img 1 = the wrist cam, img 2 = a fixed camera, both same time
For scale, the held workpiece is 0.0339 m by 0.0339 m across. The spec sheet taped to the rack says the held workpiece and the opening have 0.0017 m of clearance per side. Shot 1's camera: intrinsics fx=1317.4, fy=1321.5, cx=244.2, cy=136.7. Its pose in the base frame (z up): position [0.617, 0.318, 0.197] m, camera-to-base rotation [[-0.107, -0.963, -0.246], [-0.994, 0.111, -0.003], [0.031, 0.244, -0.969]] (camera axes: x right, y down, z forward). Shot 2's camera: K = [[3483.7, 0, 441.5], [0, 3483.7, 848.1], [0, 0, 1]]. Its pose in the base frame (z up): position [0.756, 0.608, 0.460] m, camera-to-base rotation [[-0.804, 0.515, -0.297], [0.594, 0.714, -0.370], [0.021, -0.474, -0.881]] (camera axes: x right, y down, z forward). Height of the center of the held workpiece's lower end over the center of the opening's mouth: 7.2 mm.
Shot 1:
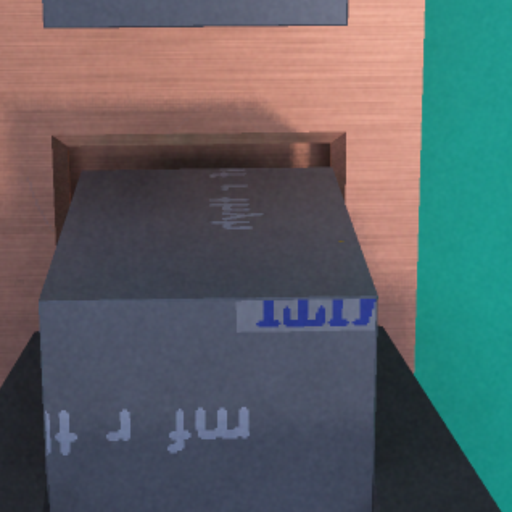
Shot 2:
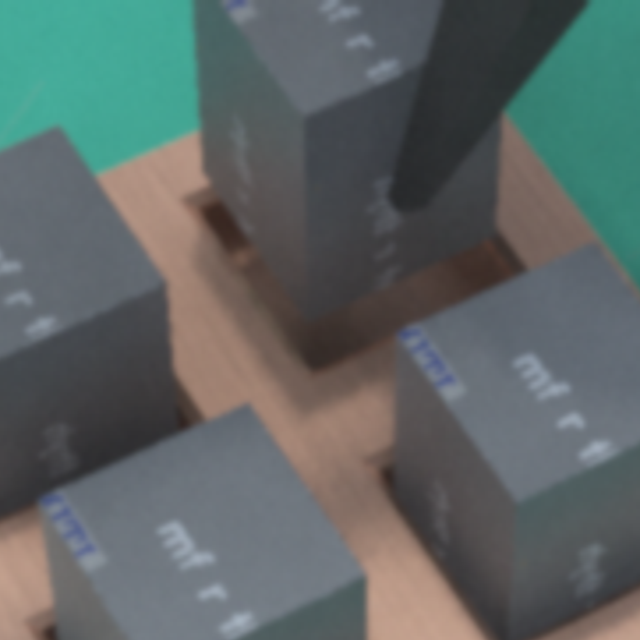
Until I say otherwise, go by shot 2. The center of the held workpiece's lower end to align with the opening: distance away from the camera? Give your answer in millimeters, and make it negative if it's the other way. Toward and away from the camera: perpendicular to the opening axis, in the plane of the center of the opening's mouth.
-1
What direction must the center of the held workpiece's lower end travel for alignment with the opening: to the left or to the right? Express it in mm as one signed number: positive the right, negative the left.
1
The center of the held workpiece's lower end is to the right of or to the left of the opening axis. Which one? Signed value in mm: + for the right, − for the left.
-1
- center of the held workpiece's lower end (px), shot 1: (208, 286)
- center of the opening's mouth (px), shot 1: (201, 273)
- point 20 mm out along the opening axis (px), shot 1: (201, 326)
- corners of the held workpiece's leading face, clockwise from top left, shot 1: (81, 169), (332, 166), (329, 397), (90, 401)
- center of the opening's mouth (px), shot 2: (355, 236)
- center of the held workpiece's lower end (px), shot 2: (348, 205)
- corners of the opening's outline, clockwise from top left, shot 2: (195, 202), (397, 112), (516, 272), (311, 367)
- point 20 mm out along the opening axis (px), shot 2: (355, 155)
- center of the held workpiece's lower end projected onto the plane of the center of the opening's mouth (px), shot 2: (348, 233)
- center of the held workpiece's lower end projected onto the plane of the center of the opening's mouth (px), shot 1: (208, 268)
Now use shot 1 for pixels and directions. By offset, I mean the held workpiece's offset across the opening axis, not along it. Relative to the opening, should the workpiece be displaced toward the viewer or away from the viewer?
Away from the viewer
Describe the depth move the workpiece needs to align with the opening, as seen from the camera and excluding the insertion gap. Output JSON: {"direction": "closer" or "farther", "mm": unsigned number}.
{"direction": "farther", "mm": 1}
